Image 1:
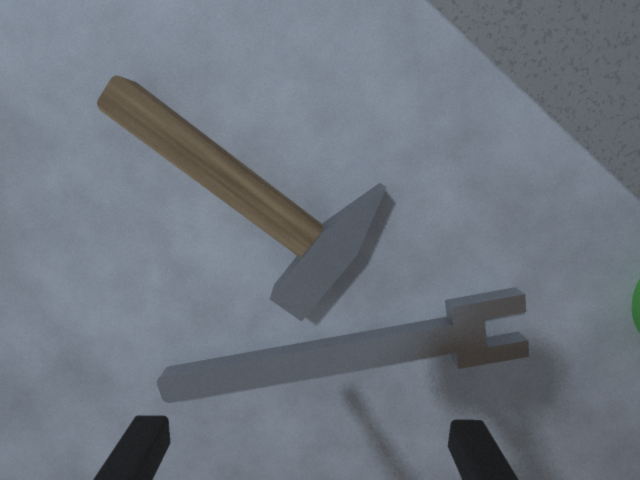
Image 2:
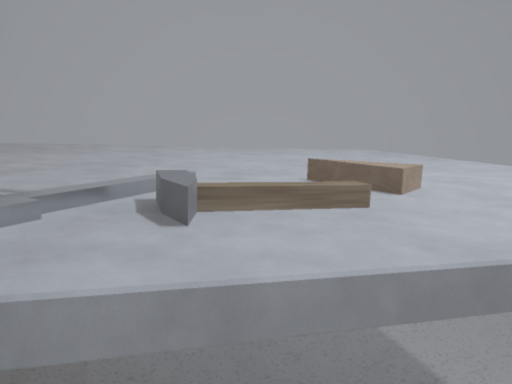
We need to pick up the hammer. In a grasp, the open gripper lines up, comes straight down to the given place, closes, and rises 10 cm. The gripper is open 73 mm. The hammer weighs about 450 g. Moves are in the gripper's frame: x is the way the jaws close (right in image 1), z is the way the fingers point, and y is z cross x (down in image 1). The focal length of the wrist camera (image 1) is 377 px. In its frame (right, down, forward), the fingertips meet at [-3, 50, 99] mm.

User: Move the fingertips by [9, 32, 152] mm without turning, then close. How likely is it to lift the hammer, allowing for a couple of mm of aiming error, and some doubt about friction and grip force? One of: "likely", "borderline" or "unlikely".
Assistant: unlikely

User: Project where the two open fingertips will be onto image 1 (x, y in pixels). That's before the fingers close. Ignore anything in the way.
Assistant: [271, 305] and [379, 307]

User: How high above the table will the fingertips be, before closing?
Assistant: 14 mm

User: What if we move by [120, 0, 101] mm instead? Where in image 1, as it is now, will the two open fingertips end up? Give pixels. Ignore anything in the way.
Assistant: [472, 292] and [609, 294]

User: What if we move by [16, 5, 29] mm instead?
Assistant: [250, 381] and [464, 384]

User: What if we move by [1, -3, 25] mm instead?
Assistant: [201, 365] and [426, 368]
